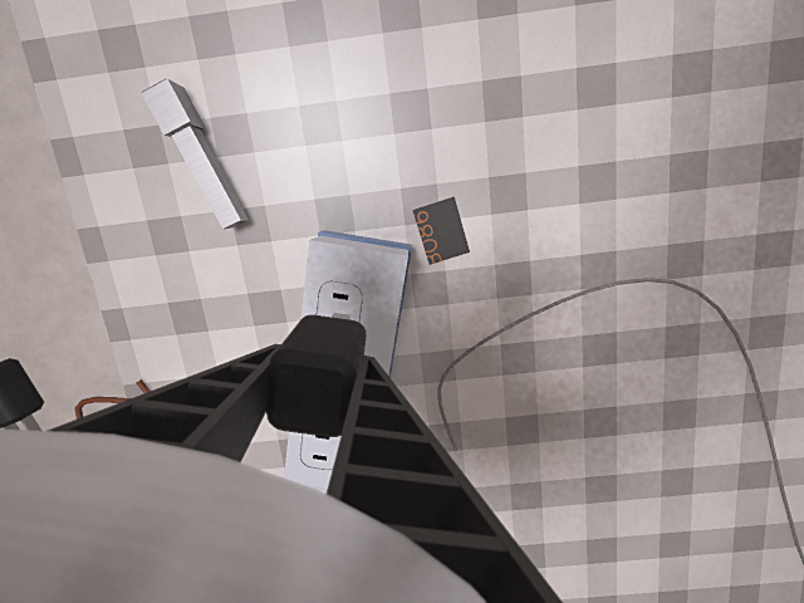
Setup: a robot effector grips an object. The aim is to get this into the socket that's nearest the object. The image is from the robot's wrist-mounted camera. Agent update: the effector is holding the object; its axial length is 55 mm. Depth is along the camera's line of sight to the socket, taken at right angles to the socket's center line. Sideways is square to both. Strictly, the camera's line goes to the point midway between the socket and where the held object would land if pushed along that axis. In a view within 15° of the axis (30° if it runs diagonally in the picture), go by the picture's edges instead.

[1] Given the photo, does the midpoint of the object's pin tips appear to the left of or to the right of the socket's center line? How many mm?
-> 5.2 mm right
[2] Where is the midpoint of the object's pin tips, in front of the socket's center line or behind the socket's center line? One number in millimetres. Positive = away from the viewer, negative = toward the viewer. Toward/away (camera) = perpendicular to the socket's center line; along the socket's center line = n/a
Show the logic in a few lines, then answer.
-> Tip at [340, 330], socket at [339, 309]
Gap along the axis ≈ 36.9 mm
Pushed straight in, it lands at [352, 307]
Its miss has a component of 8.4 px toward the viewer
Scale that way ≈ 1.98 px/mm
Offset = 8.4 / 1.98 = 4.2 mm
Answer: -4.2
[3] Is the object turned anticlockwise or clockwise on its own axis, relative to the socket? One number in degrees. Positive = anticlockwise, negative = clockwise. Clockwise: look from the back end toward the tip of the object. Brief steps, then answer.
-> Across its tip, its midline runs from [332, 329] to [348, 331]
Matched to the socket, that would run from [332, 328] to [348, 331]
So it's rolled about 1° anticlockwise
Answer: +1
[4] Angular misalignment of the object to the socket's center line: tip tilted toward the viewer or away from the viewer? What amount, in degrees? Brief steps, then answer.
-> Tip at [340, 330]
50 mm back along its center line: [311, 391]
If it were straight, that would be at [311, 383]
The difference has a component of 6.5 px away from the viewer
At about 3.27 px/mm, that's 6.5 / 3.27 = 2.0 mm
Its back end leans asin(2.0 / 50) = 2° that way, so its tip points toward the viewer
Answer: 2° toward
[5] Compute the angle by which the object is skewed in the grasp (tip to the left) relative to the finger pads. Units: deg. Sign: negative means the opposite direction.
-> -1
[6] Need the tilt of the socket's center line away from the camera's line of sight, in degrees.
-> 17
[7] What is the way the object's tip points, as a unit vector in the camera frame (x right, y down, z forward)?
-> [0.02, -0.28, 0.96]
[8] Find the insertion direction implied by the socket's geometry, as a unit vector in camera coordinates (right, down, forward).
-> [0.02, -0.23, 0.97]
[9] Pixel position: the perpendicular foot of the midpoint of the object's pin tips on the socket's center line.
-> [323, 332]
